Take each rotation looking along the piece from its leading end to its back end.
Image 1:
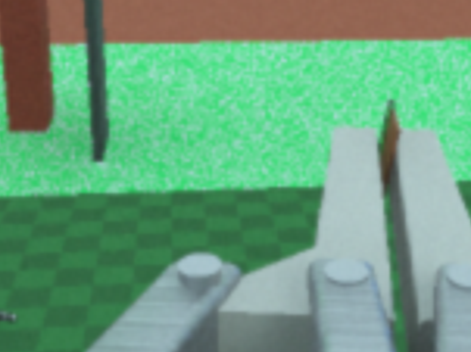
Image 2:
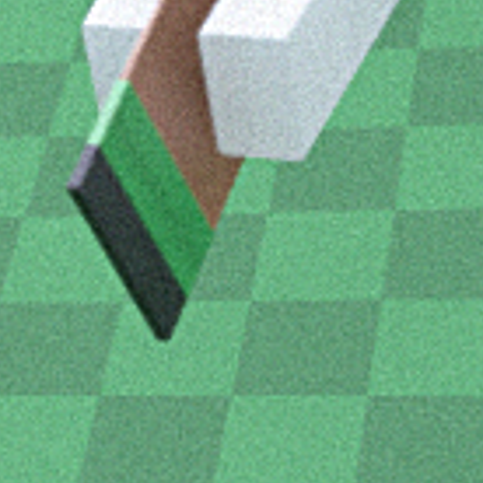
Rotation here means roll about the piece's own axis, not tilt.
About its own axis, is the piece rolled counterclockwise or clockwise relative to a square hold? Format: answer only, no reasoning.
counterclockwise
